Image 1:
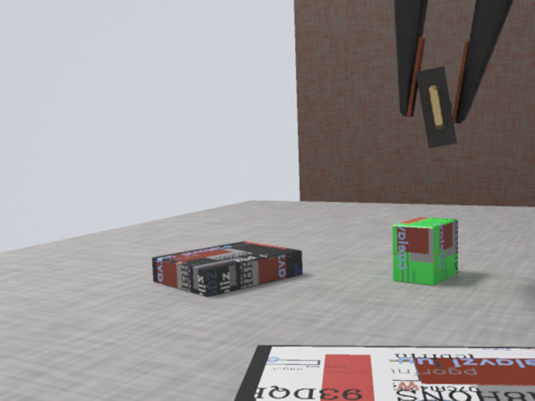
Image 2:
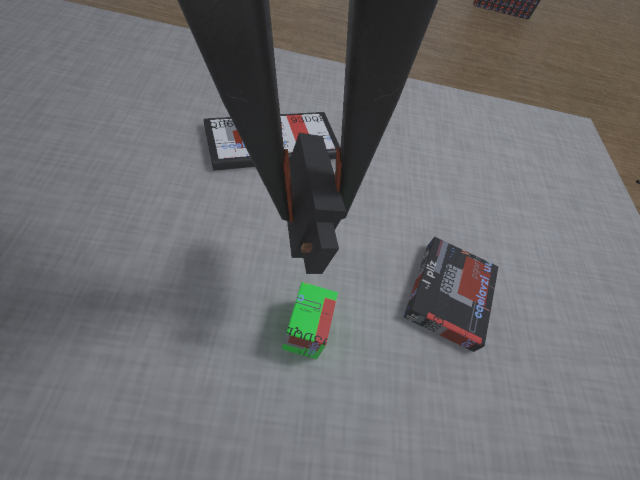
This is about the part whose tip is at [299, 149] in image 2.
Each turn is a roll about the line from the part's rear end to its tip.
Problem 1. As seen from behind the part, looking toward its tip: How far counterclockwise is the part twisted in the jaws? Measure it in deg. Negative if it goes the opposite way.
-19
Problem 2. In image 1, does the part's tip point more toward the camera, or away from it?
Toward
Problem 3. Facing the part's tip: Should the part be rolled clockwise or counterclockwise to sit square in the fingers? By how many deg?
19° clockwise
